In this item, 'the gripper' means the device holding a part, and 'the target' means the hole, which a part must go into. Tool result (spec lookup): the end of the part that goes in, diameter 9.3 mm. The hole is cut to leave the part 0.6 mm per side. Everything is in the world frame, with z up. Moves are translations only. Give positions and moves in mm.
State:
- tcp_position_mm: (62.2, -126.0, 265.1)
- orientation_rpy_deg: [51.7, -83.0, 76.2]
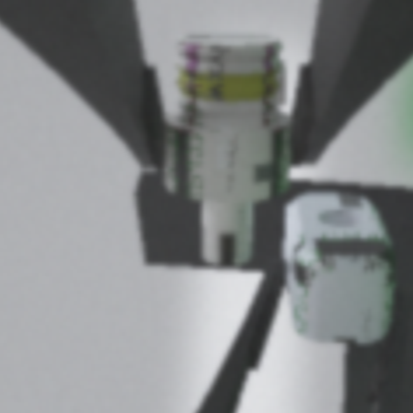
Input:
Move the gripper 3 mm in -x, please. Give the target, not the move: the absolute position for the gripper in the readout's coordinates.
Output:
(59.2, -126.0, 265.1)
